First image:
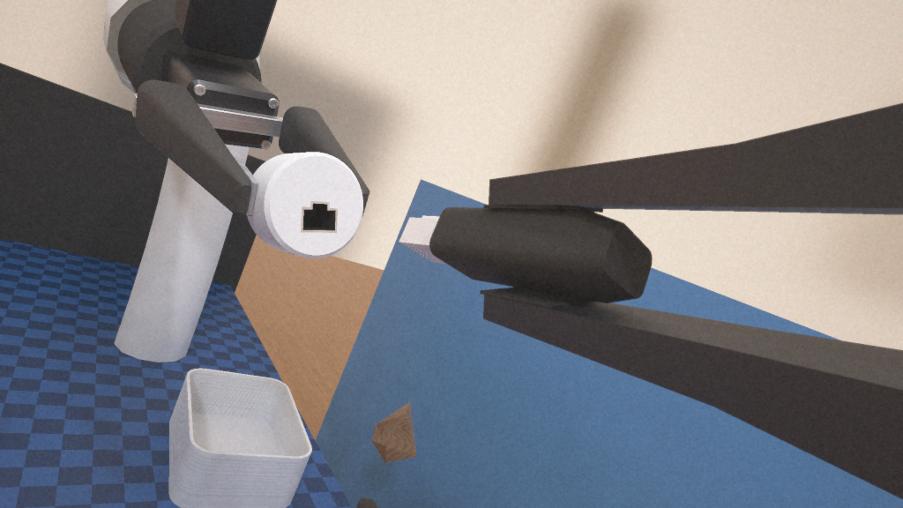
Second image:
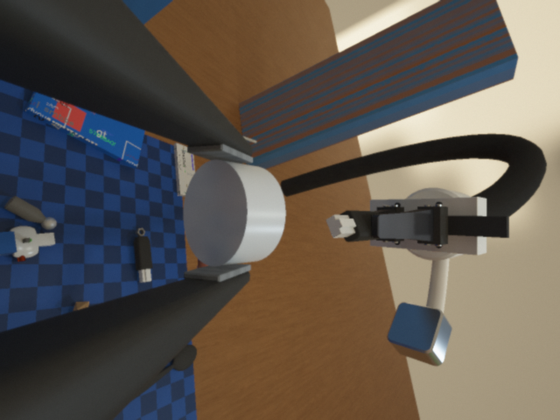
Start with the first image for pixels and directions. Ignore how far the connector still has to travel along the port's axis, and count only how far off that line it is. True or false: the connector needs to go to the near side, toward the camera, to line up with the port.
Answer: False

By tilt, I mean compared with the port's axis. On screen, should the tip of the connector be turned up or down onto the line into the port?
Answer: up

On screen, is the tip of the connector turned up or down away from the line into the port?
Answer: down

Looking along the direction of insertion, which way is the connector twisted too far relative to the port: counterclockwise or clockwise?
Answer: clockwise

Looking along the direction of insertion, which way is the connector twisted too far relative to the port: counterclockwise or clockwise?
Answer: clockwise

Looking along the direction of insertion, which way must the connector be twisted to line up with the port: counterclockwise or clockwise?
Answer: counterclockwise
